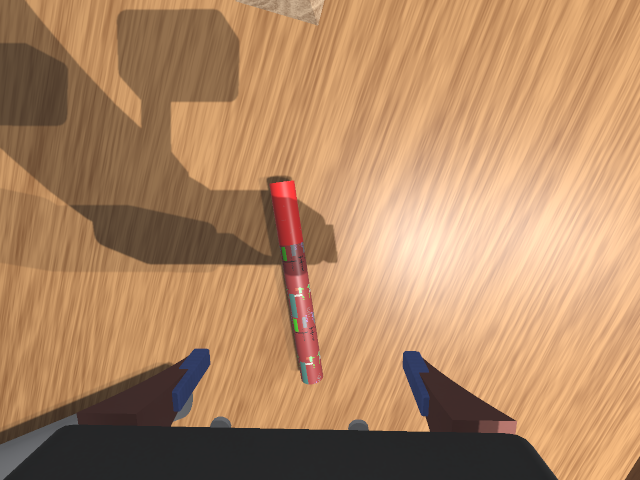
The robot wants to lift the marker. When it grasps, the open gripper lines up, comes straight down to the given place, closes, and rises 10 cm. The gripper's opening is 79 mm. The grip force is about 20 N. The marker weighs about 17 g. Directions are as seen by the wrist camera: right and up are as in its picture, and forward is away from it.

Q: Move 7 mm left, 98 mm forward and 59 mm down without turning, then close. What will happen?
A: The fingers miss it, and close on air.

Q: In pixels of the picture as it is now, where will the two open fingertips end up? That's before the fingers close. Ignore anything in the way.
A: (247, 388) and (356, 389)

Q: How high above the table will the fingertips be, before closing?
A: 10 mm

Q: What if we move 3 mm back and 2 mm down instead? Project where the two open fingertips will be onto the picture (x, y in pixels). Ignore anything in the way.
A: (207, 363) and (404, 366)

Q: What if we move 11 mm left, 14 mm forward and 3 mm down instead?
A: (197, 351) and (371, 353)

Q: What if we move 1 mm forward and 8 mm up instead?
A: (211, 336) and (401, 338)

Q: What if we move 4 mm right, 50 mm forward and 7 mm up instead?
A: (248, 312) and (386, 313)

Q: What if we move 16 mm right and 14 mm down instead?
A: (249, 391) and (442, 394)

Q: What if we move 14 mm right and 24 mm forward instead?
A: (255, 338) and (418, 340)

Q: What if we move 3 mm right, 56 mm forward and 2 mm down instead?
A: (247, 325) and (381, 327)

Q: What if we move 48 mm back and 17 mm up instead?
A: (146, 358) and (452, 362)
